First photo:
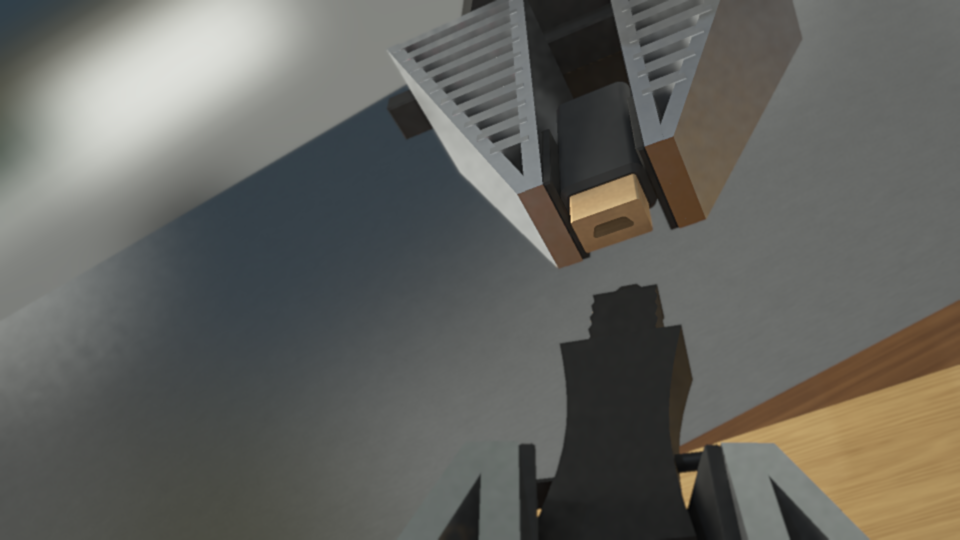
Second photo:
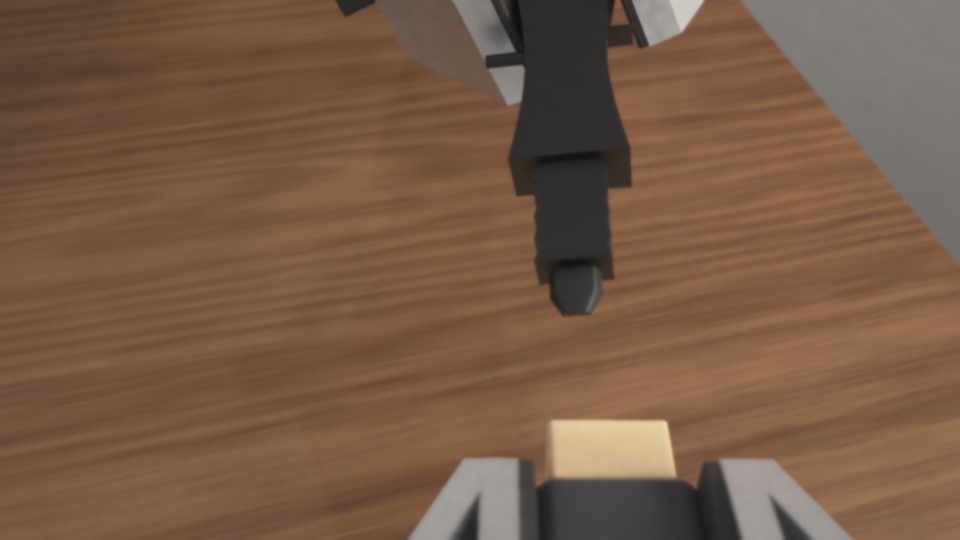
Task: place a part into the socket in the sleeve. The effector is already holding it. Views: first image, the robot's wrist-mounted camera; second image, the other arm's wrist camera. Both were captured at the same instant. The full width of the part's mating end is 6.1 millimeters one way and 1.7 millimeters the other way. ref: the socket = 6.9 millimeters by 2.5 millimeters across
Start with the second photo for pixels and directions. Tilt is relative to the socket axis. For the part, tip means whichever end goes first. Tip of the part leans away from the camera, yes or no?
Yes
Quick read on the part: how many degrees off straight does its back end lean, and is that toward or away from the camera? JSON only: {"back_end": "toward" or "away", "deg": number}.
{"back_end": "toward", "deg": 16}
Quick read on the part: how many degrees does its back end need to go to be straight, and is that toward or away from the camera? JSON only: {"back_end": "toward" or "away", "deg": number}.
{"back_end": "away", "deg": 16}
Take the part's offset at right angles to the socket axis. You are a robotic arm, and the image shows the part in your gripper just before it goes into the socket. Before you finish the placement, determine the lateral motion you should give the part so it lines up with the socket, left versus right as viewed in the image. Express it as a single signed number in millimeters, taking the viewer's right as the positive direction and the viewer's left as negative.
+2 mm
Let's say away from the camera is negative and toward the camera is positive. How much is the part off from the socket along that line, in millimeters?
+2 mm
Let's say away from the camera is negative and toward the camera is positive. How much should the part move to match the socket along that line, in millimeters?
-2 mm
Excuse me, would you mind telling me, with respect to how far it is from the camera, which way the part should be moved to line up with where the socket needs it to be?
Farther from the camera
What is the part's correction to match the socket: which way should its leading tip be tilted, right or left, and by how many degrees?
Right, 3 degrees
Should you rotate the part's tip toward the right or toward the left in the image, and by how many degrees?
Toward the right, 3°
